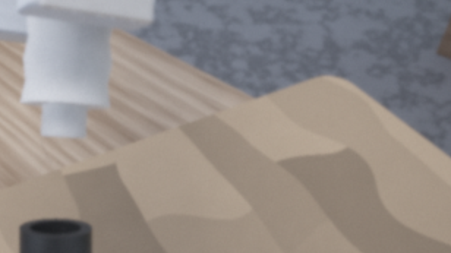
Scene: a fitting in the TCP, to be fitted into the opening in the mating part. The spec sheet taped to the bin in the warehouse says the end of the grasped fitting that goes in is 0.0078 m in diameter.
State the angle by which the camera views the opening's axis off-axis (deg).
75 deg
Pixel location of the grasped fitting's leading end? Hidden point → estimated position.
(63, 137)
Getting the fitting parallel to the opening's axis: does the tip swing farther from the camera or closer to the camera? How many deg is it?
farther, 7 deg
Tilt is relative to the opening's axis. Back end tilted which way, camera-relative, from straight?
Away from the camera.
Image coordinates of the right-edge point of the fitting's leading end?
(85, 138)
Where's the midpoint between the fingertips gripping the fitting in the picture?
(59, 30)
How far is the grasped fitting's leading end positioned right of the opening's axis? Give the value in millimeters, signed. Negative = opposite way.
1.3
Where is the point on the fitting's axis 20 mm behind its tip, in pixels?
(70, 23)
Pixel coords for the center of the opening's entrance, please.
(55, 227)
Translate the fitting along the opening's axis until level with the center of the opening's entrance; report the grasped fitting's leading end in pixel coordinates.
(63, 226)
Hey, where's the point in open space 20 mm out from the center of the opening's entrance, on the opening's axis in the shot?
(55, 110)
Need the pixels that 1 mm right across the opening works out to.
5.9
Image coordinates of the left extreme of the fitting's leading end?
(40, 135)
